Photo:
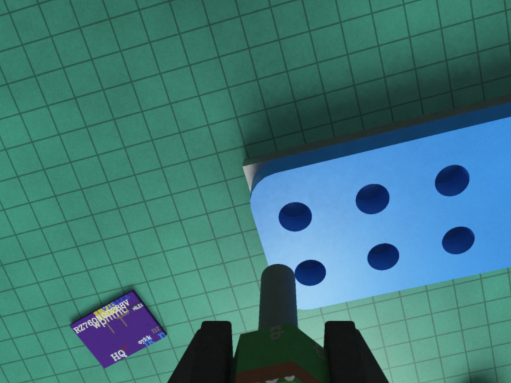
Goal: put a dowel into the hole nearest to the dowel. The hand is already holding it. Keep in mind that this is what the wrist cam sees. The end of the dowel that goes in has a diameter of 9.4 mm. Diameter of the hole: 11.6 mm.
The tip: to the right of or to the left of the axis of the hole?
left
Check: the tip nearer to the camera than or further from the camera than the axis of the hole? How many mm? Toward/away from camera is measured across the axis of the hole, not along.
nearer, 2 mm
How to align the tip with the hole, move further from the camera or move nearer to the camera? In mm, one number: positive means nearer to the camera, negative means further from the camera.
-2
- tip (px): (278, 278)
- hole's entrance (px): (295, 217)
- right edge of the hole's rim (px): (312, 215)
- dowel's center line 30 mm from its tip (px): (278, 356)
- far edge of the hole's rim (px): (296, 231)
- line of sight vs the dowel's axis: 35 degrees
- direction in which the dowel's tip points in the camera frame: [0.00, -0.45, 0.90]
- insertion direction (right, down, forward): [-0.02, -0.45, 0.89]
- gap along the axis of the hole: 39 mm
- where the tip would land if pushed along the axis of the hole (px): (276, 212)
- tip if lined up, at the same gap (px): (302, 283)
